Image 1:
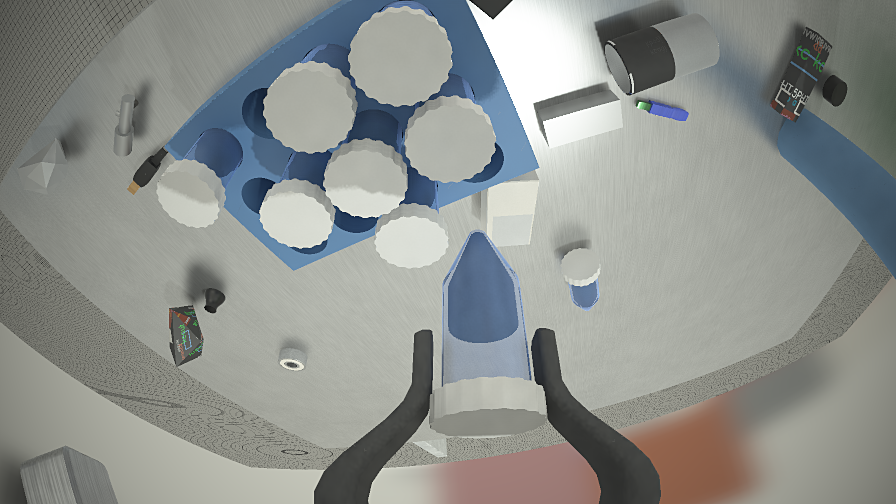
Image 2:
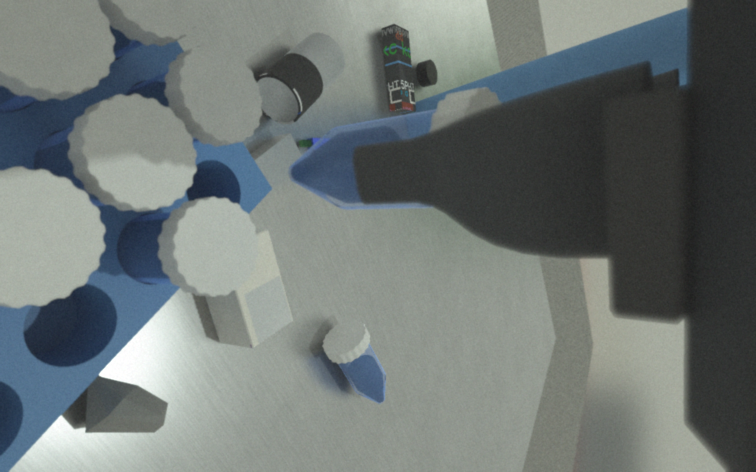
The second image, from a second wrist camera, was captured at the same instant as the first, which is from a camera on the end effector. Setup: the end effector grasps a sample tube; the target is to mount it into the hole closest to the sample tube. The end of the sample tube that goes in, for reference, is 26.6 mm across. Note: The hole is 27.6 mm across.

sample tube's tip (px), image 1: (477, 235)
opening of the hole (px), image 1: (476, 160)
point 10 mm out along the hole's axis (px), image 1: (479, 172)
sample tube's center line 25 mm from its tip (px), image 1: (481, 288)
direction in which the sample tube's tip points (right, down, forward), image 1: [0.00, -0.76, 0.65]
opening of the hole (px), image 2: (215, 191)
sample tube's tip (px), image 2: (295, 173)
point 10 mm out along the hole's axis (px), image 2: (229, 189)
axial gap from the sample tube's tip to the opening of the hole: 55.8 mm
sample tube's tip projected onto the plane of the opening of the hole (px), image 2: (200, 188)
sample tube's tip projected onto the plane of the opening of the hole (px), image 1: (463, 156)
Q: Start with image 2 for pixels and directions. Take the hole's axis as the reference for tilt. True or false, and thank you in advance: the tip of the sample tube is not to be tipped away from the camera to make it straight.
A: True
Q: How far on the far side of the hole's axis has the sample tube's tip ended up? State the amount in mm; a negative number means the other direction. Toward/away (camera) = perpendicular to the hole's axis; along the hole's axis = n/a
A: -6.8
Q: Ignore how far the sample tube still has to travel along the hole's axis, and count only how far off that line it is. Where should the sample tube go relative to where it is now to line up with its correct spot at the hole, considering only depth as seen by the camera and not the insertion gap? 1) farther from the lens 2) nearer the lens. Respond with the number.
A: 1
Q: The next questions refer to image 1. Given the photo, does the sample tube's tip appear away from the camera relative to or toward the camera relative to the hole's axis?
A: toward
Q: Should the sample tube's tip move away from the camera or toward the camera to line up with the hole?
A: away
